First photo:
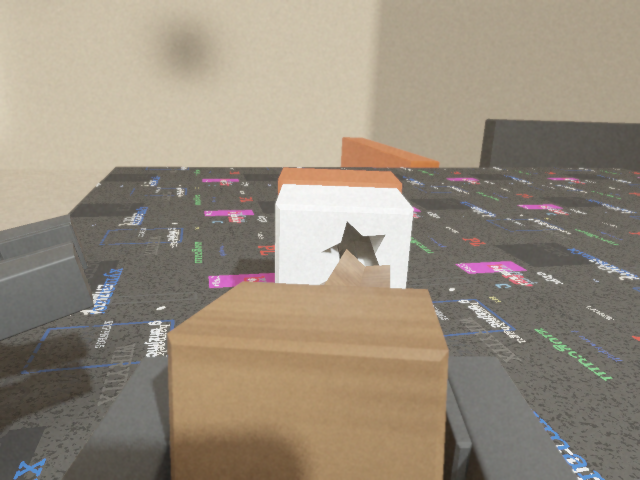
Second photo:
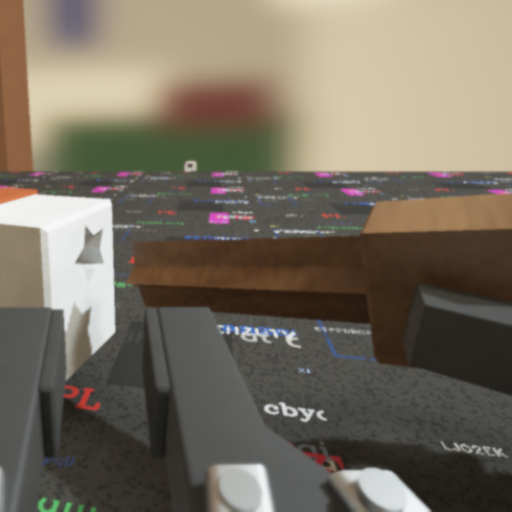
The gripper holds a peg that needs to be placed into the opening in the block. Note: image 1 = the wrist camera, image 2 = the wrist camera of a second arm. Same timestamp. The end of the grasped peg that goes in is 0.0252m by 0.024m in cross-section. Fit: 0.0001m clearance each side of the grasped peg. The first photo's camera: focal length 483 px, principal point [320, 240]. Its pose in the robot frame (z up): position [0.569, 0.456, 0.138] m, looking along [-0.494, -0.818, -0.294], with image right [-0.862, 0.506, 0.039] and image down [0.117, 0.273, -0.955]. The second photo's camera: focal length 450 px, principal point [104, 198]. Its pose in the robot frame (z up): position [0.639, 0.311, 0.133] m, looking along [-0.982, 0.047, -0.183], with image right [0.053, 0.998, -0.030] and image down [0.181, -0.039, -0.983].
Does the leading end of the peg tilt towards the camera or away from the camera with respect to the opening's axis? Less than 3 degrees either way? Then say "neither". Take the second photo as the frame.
Away
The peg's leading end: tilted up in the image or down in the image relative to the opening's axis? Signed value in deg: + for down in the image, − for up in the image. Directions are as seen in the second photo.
5.9
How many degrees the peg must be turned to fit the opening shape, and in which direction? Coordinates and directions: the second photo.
2.3° clockwise
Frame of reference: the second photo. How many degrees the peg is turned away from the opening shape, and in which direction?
2.3° counterclockwise
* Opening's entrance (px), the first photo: [355, 253]
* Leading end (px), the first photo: [357, 286]
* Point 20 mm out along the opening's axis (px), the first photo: [360, 272]
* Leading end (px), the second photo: [144, 270]
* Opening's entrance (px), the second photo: [91, 253]
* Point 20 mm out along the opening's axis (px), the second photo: [137, 259]
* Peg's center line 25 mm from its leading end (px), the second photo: [206, 272]
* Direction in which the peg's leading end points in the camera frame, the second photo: [-0.79, 0.08, 0.61]
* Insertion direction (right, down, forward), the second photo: [-0.89, -0.06, 0.45]
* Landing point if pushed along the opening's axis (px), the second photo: [90, 263]
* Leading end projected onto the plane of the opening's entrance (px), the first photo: [353, 263]
